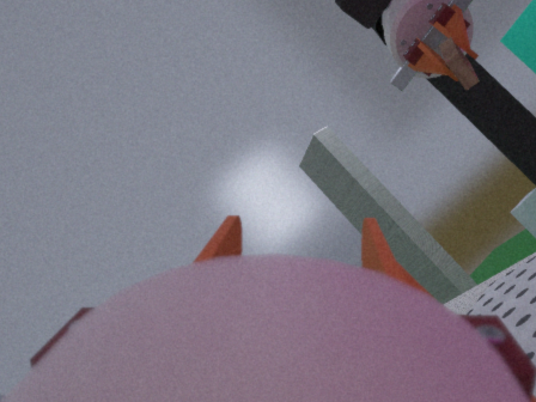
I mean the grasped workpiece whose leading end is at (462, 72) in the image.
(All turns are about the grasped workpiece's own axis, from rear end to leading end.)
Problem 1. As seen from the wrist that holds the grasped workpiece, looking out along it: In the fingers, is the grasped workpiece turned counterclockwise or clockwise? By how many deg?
Counterclockwise, 13.4°
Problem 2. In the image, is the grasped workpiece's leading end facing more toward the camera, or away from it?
Toward
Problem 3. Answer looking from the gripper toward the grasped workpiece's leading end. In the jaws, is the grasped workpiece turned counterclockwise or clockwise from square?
Counterclockwise
